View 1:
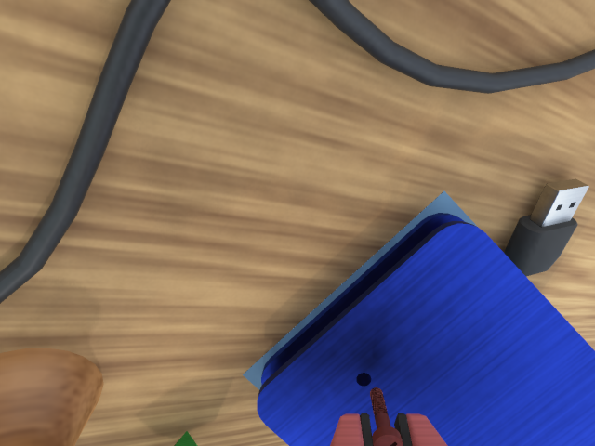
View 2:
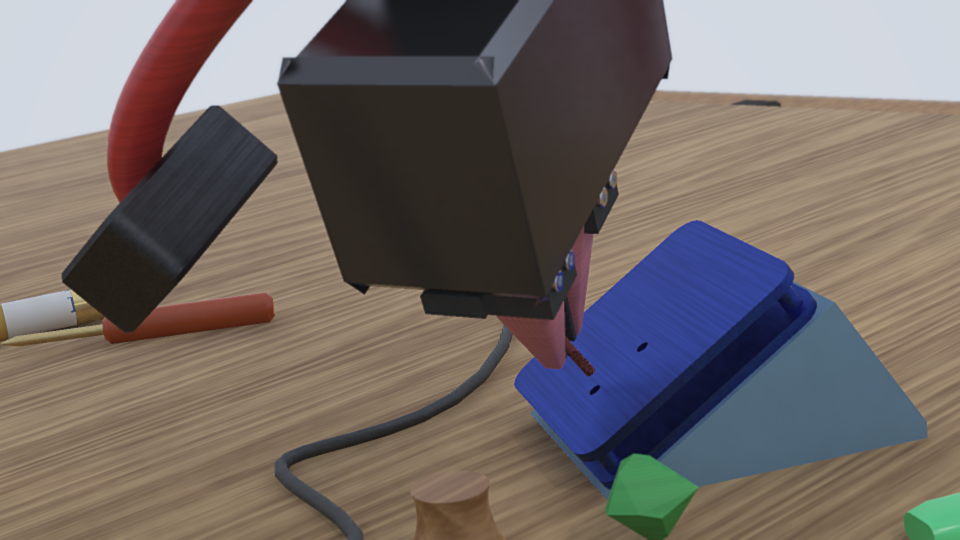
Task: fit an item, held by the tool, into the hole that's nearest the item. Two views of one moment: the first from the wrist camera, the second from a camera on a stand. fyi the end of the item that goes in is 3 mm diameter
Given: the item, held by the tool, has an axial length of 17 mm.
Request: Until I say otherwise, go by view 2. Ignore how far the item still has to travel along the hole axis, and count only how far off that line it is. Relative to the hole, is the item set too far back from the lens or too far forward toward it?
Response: Too far back from the lens, 1 mm.
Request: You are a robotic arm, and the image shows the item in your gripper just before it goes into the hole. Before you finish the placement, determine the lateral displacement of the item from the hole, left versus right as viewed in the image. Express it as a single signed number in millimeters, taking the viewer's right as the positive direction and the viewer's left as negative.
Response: +2 mm
